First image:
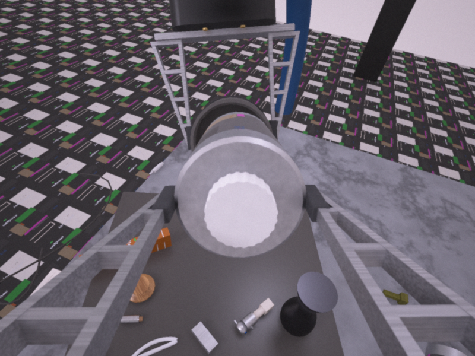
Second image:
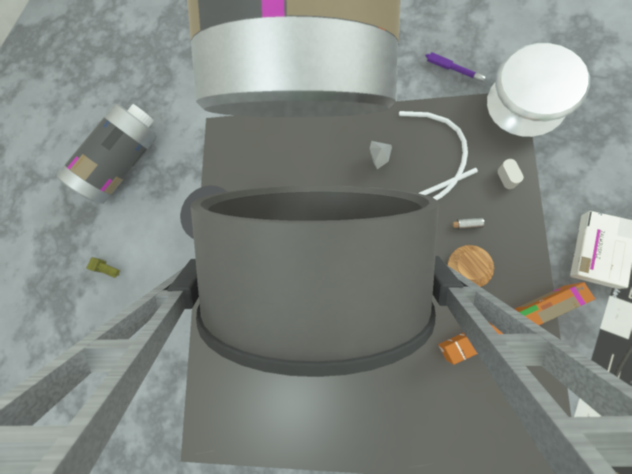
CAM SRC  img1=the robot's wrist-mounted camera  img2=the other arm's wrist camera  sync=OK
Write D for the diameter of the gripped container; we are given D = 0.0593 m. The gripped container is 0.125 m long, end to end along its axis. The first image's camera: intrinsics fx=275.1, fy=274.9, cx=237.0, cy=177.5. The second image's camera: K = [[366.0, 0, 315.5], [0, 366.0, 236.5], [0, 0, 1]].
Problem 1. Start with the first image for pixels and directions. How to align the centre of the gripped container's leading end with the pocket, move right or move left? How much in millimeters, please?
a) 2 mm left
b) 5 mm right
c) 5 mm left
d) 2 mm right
c

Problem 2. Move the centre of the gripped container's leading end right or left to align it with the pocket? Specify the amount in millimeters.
5 mm left

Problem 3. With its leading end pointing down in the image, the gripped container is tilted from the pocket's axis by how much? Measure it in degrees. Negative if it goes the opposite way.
0
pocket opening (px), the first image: [231, 142]
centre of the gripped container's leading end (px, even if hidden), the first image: [237, 148]
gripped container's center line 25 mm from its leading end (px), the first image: [238, 155]
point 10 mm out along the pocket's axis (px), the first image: [231, 144]
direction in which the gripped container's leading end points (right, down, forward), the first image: [-0.01, -0.32, 0.95]
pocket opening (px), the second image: [314, 198]
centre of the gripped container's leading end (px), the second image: [297, 110]
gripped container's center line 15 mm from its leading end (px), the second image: [296, 57]
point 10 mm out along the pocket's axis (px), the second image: [314, 167]
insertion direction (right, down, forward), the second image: [0.01, 0.97, 0.25]
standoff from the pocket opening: 27 mm
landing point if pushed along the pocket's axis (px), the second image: [299, 198]
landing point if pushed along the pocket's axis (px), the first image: [237, 141]

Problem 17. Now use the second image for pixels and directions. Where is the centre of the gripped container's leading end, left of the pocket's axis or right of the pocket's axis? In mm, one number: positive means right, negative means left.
-5

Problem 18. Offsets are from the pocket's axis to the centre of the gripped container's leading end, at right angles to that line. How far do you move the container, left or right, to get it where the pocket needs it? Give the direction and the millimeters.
5 mm right
